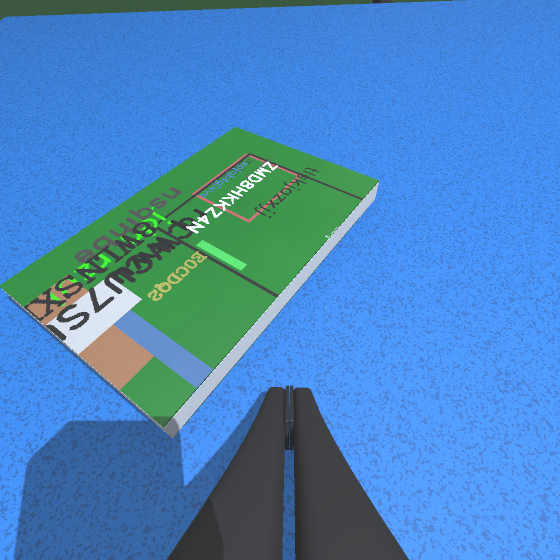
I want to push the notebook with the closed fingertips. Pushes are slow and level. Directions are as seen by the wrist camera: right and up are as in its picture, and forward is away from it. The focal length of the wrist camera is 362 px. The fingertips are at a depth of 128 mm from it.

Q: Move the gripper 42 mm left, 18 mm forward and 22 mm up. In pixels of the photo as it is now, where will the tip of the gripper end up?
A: [184, 329]

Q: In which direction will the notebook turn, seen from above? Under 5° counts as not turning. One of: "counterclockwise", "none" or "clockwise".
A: clockwise

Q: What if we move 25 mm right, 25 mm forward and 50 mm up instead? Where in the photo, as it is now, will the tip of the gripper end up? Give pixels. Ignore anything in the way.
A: [346, 260]
